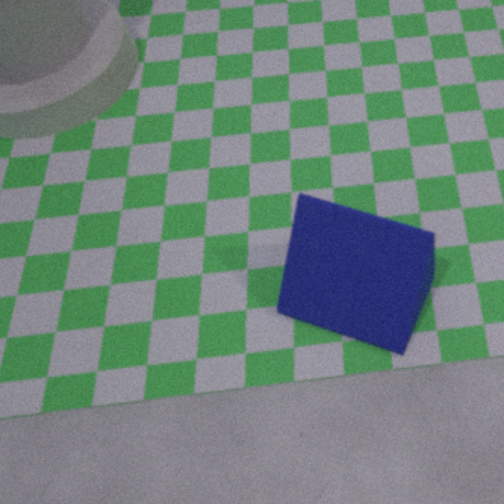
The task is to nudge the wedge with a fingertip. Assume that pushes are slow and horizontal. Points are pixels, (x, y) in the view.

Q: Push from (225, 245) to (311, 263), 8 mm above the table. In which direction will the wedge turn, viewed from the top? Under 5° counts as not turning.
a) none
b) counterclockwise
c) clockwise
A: a
